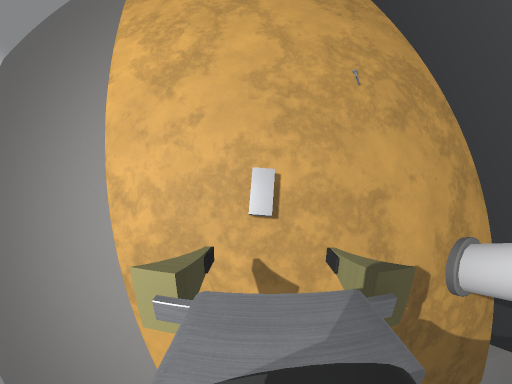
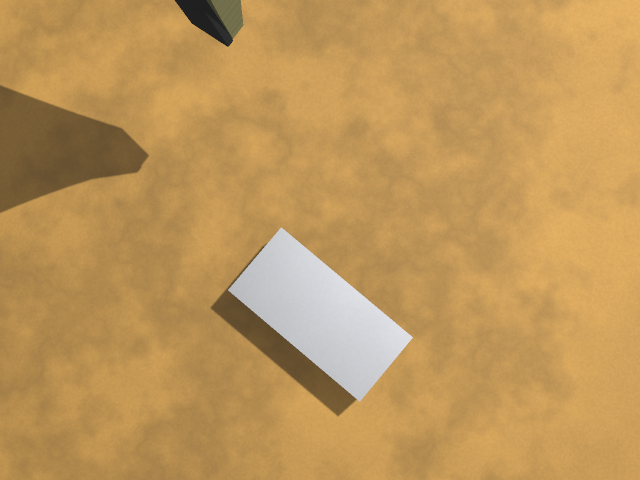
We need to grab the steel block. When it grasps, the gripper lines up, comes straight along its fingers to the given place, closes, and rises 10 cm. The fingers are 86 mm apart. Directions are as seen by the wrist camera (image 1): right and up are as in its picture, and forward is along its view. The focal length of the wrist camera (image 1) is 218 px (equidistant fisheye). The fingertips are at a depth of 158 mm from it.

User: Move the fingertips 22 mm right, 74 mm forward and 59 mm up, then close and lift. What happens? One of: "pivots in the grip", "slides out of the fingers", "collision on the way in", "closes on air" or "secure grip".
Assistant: secure grip

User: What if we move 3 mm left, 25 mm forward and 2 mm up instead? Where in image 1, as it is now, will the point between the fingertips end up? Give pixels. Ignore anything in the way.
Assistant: (265, 244)

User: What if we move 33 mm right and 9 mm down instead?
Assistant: (313, 265)

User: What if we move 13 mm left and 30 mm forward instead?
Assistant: (254, 245)

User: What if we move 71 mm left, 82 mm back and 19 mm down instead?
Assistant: (131, 331)

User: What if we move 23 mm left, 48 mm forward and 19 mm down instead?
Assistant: (244, 259)

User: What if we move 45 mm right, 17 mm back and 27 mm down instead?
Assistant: (332, 293)

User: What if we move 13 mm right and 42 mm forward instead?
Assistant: (282, 242)
